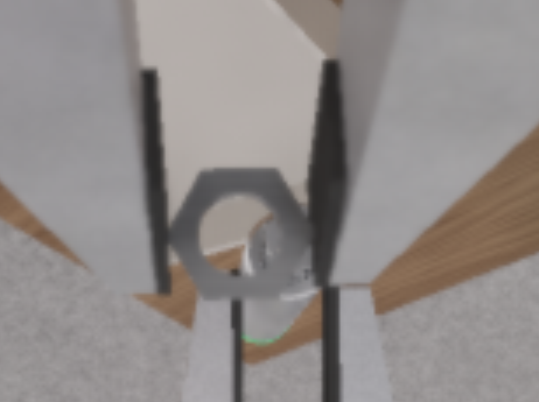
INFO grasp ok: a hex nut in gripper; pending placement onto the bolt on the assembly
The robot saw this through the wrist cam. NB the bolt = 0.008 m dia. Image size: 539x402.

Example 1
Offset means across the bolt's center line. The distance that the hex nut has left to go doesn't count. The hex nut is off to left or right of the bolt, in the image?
Left

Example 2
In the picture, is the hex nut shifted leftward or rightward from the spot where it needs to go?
It's shifted leftward.

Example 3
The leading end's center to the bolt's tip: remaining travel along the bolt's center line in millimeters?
Can't tell exactly when looking along the axis: roughly 7 to 27 mm. A look from the side would settle it.

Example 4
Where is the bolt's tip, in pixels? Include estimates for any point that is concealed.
(298,236)

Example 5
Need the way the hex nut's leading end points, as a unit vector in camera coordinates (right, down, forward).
[0.02, -0.06, 1.00]

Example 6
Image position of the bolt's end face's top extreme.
(298,203)

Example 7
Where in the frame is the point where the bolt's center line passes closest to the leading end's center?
(310,212)

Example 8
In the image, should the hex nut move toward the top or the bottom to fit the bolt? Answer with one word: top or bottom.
top

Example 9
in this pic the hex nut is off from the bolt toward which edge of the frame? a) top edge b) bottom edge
b

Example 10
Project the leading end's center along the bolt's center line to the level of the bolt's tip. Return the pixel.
(234,258)

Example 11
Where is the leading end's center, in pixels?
(238,236)

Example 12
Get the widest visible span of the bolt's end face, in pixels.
67

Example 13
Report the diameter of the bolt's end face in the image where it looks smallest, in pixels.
66

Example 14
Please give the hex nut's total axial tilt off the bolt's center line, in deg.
5
